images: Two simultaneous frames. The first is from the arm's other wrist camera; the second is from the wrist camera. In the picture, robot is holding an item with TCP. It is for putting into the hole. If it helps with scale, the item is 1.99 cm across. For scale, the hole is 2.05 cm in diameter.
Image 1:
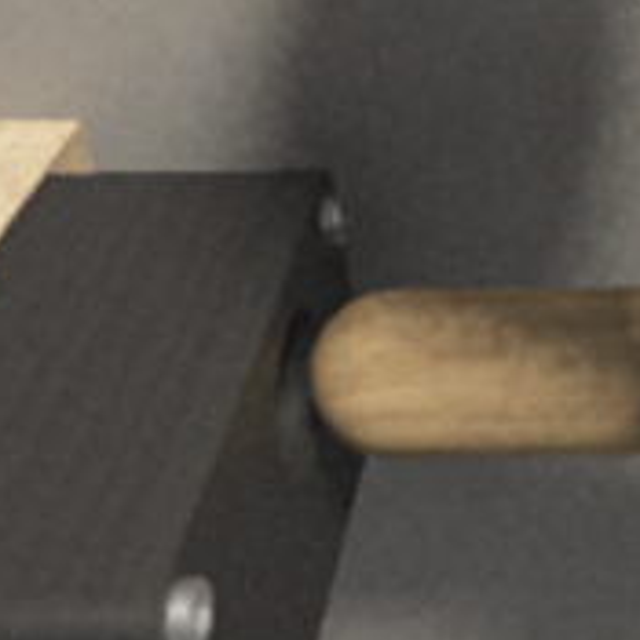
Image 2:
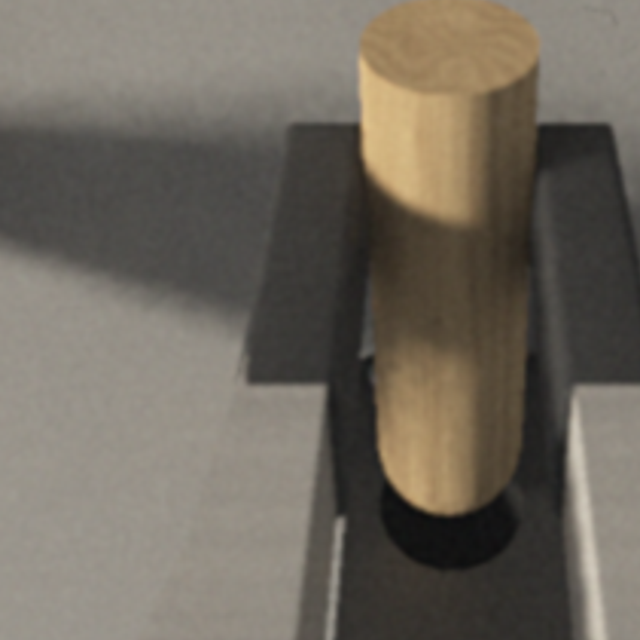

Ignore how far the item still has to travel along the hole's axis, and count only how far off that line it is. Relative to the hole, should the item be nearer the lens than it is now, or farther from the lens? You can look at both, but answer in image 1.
Nearer

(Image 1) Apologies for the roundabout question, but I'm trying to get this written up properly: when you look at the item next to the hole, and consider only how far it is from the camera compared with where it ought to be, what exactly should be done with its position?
Move it closer to the camera

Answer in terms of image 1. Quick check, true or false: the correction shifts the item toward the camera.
True

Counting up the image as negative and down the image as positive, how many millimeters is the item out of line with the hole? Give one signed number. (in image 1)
-2.1 mm

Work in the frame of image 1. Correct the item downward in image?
Yes
